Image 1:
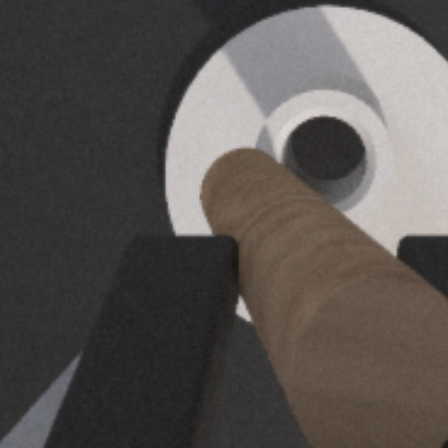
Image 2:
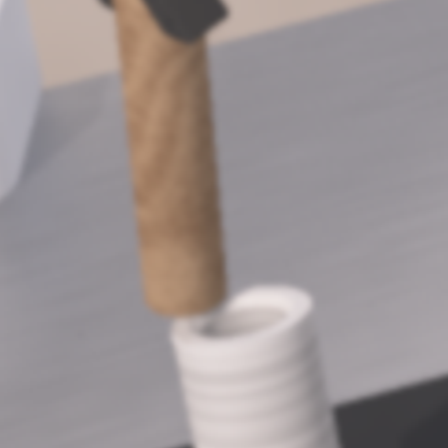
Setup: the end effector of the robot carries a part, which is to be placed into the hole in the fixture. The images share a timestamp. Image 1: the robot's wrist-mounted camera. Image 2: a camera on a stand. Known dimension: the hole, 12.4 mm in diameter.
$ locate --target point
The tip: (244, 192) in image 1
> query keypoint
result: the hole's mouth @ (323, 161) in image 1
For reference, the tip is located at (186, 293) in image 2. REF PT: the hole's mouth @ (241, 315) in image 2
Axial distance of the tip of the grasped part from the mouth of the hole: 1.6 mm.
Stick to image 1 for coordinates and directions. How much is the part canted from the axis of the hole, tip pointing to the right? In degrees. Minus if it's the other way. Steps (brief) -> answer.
Tip at (244, 192)
50 mm back along its center line: (314, 283)
If it were straight, that would be at (171, 297)
The difference has a component of 140.5 px to the right
At about 11.56 px/mm, that's 140.5 / 11.56 = 12.2 mm
Its rear end leans asin(12.2 / 50) = 14° that way, so its tip points to the left
Final answer: -14
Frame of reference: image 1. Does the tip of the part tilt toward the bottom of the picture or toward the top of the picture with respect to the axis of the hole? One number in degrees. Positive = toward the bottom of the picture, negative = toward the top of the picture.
+1
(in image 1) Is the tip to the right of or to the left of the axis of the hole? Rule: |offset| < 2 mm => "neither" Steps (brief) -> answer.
Tip at (244, 192), hole at (323, 161)
Gap along the axis ≈ 1.6 mm
Pushed straight in, it lands at (245, 190)
Its miss has a component of 77.4 px to the left
Scale that way ≈ 7.09 px/mm
Offset = 77.4 / 7.09 = 10.9 mm
Final answer: left
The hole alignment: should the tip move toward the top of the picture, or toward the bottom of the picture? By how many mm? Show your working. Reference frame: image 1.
Tip at (244, 192), hole at (323, 161)
Gap along the axis ≈ 1.6 mm
Pushed straight in, it lands at (245, 190)
Its miss has a component of 28.3 px toward the bottom of the picture
Scale that way ≈ 7.38 px/mm
Offset = 28.3 / 7.38 = 3.8 mm
Final answer: up, 3.8 mm
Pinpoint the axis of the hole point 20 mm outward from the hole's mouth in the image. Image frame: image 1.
(316, 186)
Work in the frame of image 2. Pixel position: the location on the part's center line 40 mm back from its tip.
(162, 48)
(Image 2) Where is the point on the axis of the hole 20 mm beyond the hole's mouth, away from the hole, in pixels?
(215, 182)
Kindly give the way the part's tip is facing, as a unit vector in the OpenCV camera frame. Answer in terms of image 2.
[0.02, 0.92, 0.40]
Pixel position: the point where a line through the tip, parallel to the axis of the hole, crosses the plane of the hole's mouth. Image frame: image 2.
(188, 303)
